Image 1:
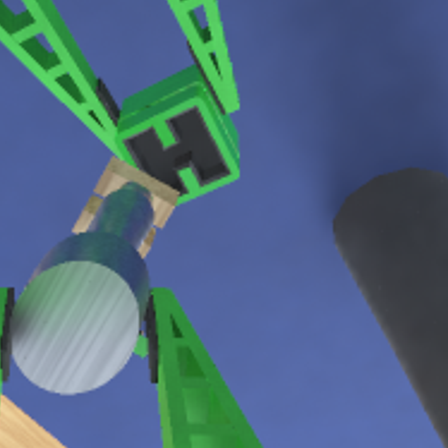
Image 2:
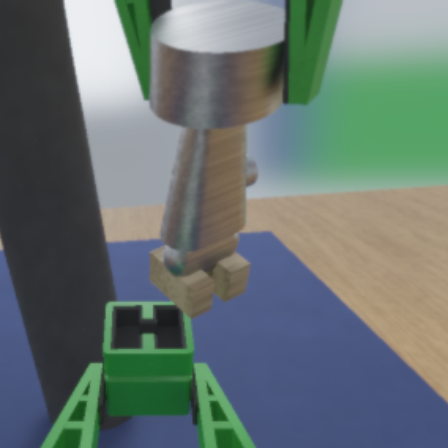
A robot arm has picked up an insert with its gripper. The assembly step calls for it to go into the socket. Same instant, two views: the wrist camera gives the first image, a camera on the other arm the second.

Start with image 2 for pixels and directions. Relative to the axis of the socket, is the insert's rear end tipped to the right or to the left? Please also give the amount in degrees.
1° right

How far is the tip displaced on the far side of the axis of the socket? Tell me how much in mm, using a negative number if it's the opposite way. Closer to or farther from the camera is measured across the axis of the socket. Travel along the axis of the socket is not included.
2

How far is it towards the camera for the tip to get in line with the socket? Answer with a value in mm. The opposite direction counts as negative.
2

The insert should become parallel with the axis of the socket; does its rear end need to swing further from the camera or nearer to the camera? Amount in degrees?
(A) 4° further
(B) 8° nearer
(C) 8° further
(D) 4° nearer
C

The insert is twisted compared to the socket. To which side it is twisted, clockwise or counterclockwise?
Counterclockwise

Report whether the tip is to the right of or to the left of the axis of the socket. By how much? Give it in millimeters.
12 mm right

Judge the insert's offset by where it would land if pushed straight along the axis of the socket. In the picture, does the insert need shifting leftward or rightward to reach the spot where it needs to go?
It needs shifting leftward.

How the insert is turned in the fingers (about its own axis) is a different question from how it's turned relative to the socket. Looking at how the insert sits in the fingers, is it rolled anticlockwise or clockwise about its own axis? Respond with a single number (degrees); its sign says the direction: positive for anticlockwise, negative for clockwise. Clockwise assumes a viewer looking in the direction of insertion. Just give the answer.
-26
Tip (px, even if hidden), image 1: [129, 203]
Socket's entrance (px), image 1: [177, 157]
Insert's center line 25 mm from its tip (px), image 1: [109, 247]
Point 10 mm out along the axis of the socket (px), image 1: [175, 176]
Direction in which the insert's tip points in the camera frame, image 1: [0.20, -0.47, 0.86]
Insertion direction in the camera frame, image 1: [0.12, -0.58, 0.81]
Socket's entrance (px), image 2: [148, 326]
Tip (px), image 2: [196, 288]
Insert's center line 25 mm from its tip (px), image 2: [206, 202]
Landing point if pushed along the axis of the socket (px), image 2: [194, 323]
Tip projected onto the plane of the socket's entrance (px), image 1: [133, 181]

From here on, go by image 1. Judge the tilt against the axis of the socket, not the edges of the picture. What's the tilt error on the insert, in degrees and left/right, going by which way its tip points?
5° right
